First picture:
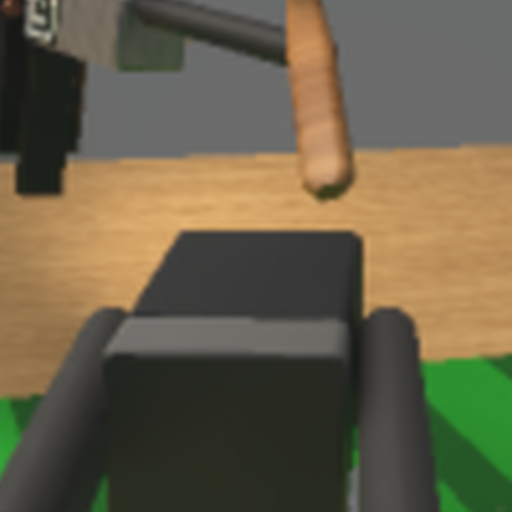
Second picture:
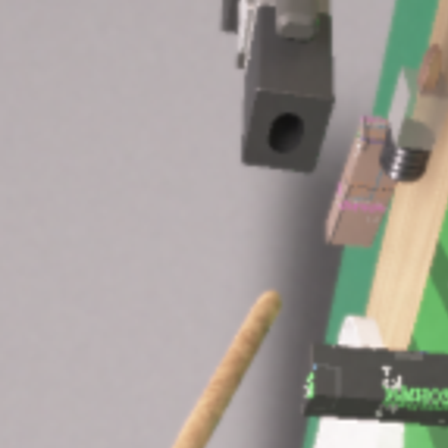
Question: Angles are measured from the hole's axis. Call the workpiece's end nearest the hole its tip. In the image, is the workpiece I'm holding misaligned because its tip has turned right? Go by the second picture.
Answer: Yes
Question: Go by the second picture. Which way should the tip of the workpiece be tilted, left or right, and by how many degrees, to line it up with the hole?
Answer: Left, 18.3 degrees
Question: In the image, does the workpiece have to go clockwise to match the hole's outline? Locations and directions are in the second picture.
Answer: No.
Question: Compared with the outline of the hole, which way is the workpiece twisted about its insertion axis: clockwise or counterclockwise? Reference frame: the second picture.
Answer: It's twisted clockwise.
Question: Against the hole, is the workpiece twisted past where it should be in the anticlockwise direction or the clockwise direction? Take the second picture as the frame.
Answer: clockwise
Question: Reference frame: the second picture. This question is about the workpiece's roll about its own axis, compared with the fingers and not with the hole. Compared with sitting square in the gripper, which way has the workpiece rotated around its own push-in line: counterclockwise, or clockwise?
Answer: It has rotated clockwise, by 26.9 degrees.
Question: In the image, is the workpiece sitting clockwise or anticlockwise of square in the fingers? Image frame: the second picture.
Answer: clockwise
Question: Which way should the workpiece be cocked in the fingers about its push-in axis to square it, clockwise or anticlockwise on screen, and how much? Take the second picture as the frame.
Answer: anticlockwise, 26.9°
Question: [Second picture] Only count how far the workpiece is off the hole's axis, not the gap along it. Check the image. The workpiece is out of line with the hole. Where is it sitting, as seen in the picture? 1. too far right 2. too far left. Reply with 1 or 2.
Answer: 2
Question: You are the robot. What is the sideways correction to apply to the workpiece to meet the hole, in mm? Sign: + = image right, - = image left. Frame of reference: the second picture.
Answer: +3.2 mm
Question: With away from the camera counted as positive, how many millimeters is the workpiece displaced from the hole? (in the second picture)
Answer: 4.0 mm
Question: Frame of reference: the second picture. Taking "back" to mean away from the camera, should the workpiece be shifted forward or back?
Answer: forward
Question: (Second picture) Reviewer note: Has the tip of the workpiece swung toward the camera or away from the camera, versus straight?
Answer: The tip has swung 12.0° away from the camera.
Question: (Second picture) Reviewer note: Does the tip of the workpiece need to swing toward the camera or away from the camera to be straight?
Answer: The tip needs to swing 12.0° toward the camera.
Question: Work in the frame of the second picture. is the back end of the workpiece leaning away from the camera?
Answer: no
